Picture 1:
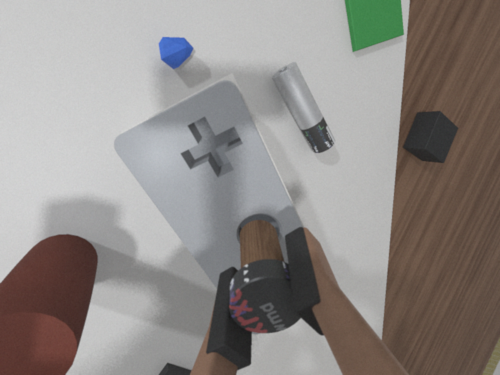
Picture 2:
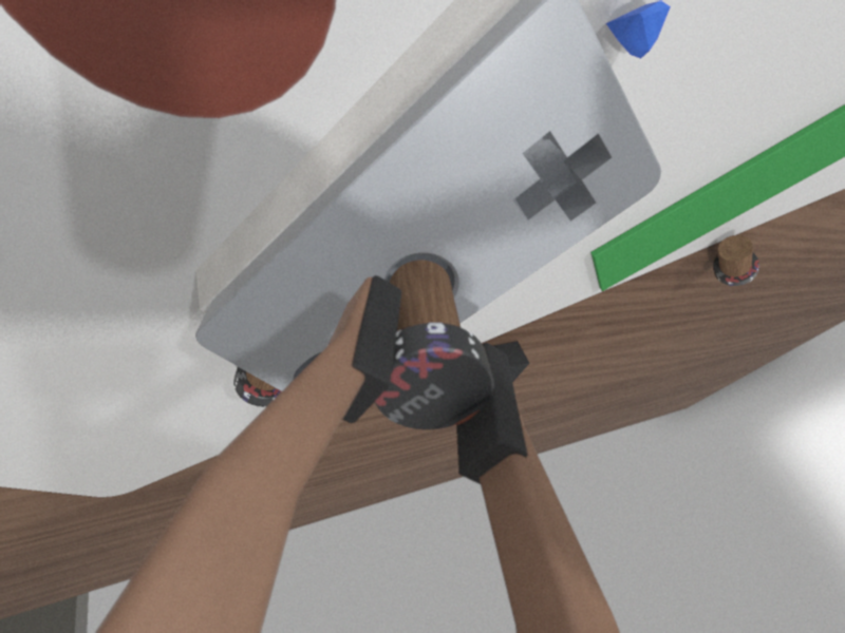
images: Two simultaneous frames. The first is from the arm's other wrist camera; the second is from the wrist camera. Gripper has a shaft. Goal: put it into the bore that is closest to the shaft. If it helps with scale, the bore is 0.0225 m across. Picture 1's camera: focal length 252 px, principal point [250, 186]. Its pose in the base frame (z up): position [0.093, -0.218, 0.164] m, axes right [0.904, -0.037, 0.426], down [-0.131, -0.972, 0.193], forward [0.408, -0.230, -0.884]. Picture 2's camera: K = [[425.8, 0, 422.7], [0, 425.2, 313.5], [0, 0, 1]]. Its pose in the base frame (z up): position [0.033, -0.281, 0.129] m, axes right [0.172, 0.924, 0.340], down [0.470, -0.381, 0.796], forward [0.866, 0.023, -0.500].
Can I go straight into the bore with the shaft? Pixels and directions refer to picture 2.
Yes. It's lined up and straight, so guide it straight in.
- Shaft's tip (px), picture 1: [258, 236]
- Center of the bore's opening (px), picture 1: [259, 233]
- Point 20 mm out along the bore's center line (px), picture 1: [264, 258]
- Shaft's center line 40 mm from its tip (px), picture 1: [267, 295]
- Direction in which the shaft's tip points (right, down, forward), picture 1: [-0.06, -0.40, 0.92]
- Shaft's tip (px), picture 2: [419, 286]
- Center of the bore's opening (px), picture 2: [421, 285]
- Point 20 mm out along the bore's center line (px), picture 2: [427, 325]
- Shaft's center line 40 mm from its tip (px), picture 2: [431, 376]
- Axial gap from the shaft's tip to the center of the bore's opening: 1.5 mm
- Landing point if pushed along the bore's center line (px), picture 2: [419, 284]
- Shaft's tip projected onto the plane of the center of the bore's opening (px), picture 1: [258, 234]
